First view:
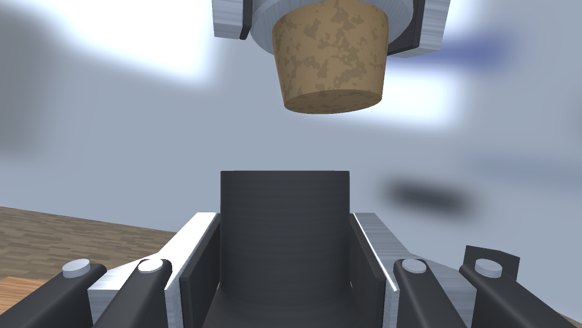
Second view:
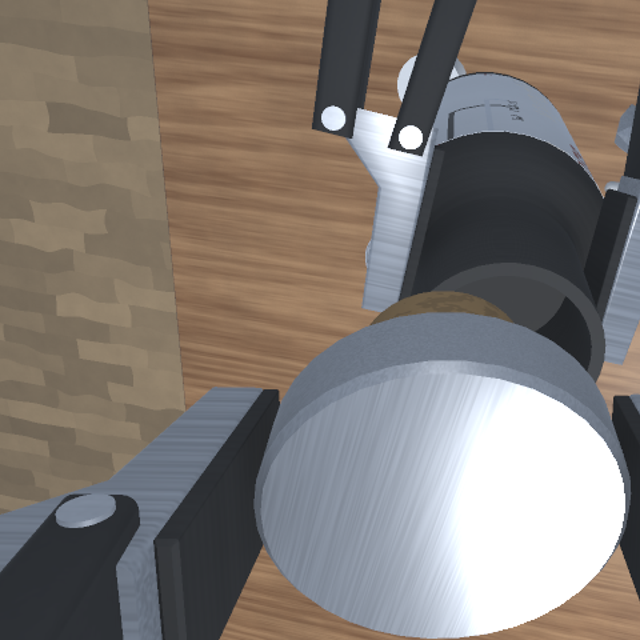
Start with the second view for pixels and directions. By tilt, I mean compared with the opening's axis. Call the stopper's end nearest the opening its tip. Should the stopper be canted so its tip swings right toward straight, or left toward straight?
Right
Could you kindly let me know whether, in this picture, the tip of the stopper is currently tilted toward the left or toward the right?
The tip is tilted toward the left.
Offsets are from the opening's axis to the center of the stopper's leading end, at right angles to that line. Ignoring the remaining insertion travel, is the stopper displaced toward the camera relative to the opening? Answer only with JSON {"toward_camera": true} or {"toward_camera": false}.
{"toward_camera": true}
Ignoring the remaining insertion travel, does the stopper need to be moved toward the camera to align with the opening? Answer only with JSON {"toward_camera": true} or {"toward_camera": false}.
{"toward_camera": false}
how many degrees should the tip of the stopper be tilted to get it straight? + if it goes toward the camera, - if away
-2°
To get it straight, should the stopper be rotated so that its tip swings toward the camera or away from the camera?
Away from the camera
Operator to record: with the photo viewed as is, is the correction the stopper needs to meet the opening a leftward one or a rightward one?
Rightward
